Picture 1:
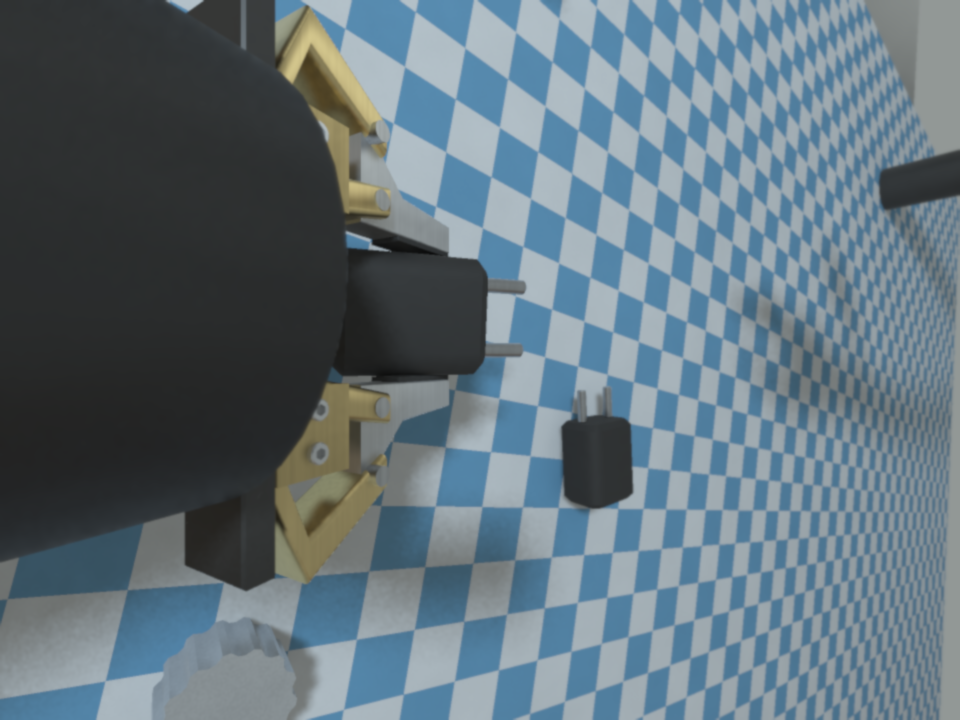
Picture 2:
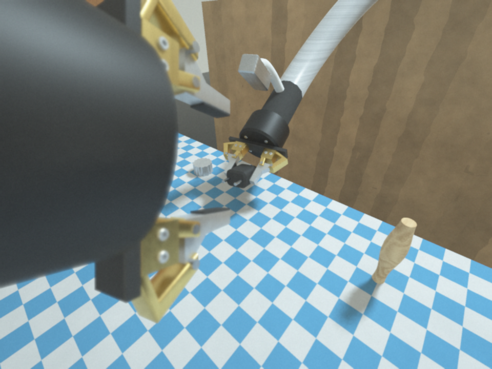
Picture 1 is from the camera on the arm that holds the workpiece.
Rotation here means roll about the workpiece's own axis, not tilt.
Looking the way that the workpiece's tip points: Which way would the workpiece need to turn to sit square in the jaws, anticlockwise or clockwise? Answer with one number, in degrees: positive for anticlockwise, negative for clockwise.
6
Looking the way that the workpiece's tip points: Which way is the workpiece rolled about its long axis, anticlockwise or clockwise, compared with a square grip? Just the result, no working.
Clockwise
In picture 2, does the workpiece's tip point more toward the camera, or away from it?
Toward
